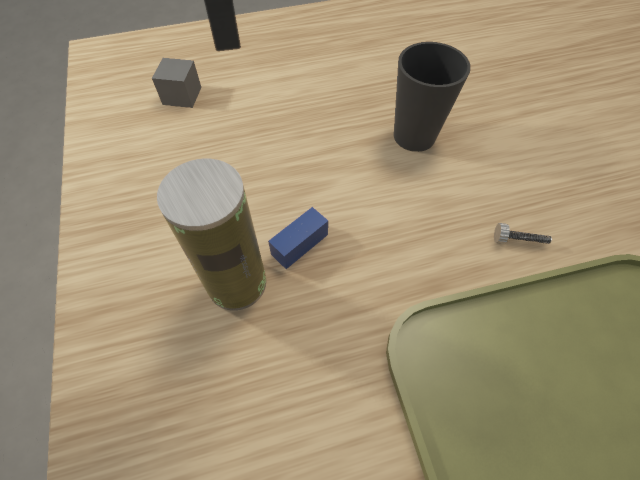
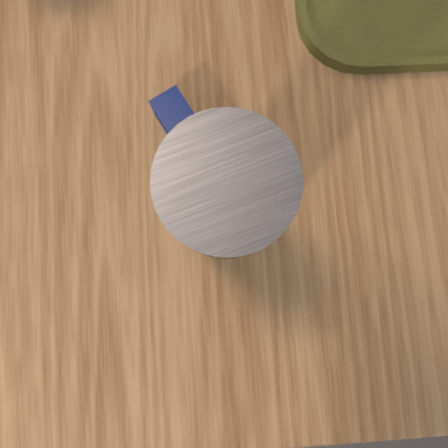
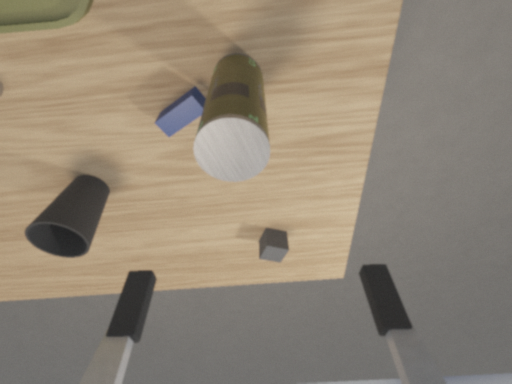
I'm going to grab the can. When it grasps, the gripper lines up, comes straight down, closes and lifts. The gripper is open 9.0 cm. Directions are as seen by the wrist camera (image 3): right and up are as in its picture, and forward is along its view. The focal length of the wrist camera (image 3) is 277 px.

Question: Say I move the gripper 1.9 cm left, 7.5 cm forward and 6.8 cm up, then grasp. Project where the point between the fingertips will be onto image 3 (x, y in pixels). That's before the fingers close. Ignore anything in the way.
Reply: (230, 145)

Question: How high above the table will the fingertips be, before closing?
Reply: 12.7 cm

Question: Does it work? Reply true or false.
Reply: true
